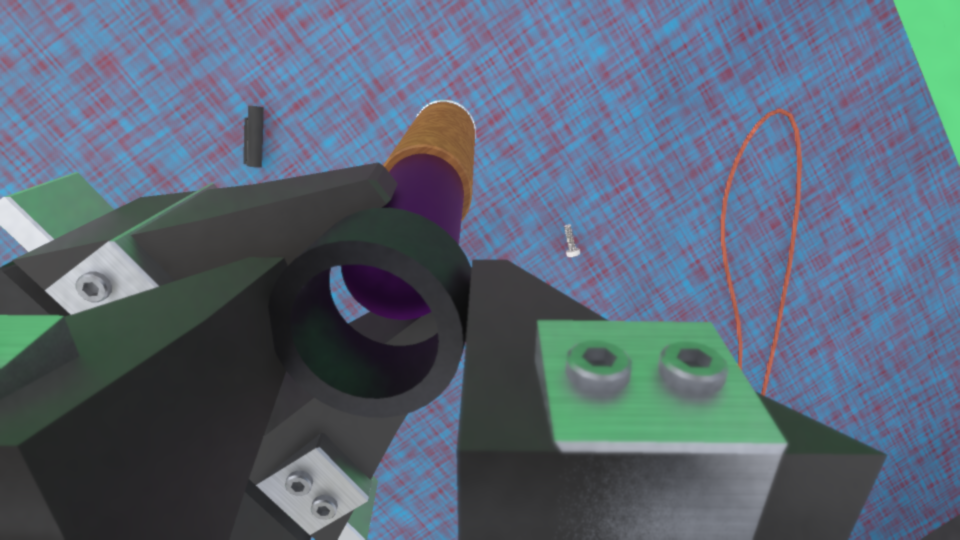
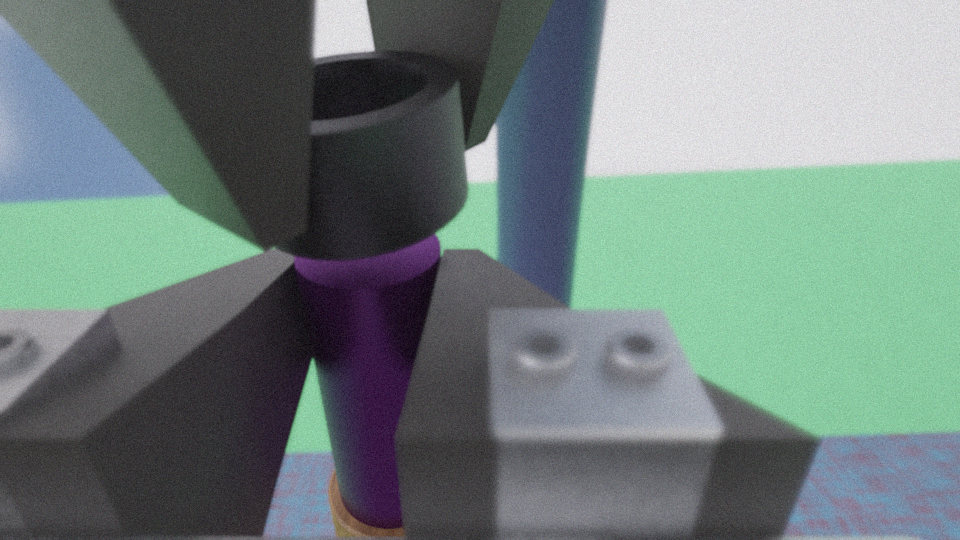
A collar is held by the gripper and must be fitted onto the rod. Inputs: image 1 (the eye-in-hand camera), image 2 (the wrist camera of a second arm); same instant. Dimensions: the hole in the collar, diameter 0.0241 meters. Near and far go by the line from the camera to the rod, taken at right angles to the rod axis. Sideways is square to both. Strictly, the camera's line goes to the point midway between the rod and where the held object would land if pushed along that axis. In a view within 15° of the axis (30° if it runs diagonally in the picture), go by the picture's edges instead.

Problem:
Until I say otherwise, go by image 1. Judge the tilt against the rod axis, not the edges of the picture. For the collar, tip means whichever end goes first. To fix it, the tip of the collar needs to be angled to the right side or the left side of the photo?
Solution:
It needs to be angled to the left side.
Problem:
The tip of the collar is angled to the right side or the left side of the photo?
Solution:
It is angled to the right side.
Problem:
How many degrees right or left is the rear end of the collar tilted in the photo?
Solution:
6.4° left.
